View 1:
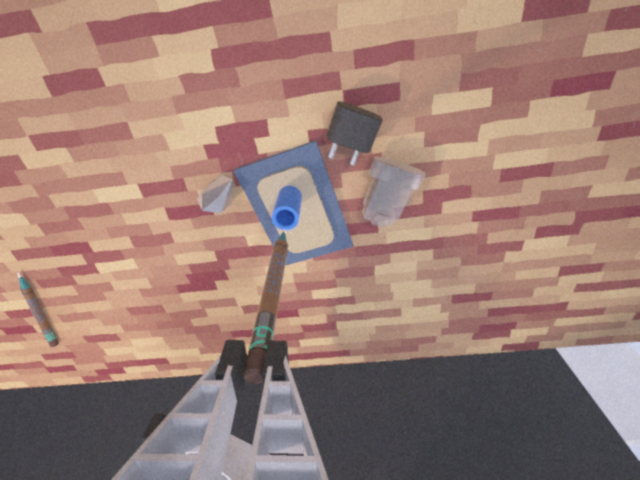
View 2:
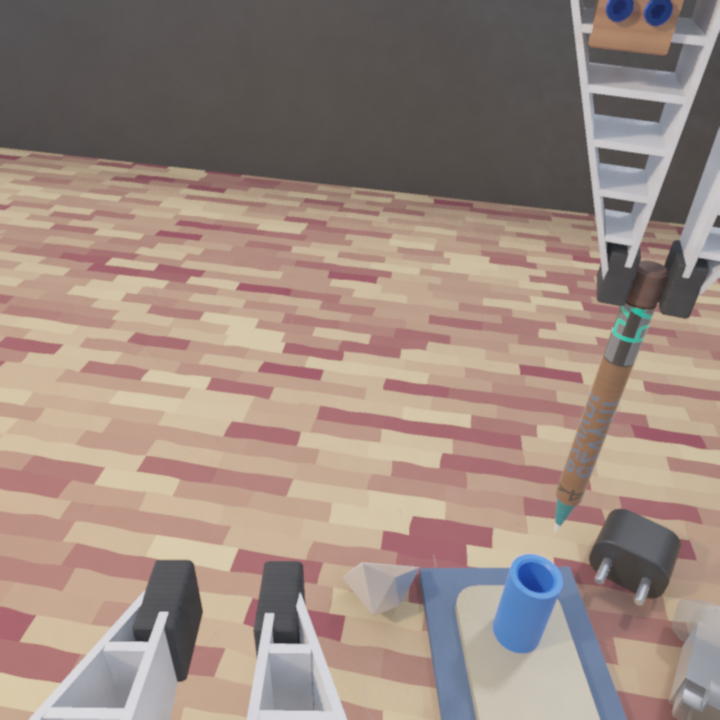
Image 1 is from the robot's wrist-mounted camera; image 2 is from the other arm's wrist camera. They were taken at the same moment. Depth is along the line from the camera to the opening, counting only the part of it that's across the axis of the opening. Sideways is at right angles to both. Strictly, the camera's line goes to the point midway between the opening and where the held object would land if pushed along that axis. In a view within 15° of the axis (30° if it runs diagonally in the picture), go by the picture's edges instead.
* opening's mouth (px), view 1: x=285, y=218
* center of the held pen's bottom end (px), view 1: x=284, y=230
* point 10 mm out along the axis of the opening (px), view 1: x=283, y=225
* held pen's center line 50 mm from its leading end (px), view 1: x=275, y=273
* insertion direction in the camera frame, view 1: [0.01, -0.54, 0.84]
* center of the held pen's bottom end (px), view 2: x=555, y=530
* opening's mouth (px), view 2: x=536, y=575
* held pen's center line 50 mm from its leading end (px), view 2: x=589, y=438
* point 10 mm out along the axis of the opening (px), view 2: x=541, y=560
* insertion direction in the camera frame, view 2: [-0.06, 0.81, 0.59]
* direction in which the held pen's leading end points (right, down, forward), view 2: [-0.06, 0.81, 0.59]
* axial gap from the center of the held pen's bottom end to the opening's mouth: 24.5 mm
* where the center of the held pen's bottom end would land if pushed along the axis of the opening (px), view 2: x=541, y=568
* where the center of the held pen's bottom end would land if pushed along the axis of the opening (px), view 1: x=287, y=214

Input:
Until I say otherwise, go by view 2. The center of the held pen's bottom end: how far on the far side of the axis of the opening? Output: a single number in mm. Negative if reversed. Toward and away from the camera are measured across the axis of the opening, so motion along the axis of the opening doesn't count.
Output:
4.5

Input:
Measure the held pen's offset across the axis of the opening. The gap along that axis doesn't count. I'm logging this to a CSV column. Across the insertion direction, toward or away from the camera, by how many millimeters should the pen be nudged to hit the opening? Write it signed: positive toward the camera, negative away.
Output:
4.5

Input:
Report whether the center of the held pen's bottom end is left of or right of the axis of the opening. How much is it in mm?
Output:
right, 1.2 mm

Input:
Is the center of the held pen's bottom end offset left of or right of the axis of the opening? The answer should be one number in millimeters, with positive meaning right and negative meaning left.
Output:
1.2
